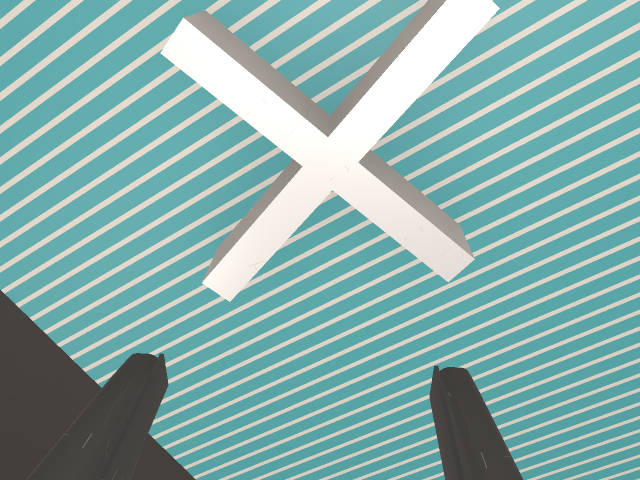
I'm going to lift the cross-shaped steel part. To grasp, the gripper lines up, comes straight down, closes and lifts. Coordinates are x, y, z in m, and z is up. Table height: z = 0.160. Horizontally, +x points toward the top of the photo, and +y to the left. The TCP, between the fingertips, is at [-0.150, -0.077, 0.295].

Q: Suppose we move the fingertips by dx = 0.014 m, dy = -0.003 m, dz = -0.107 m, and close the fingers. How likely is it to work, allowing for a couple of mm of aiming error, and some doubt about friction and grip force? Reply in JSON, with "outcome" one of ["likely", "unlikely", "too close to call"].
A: {"outcome": "likely"}
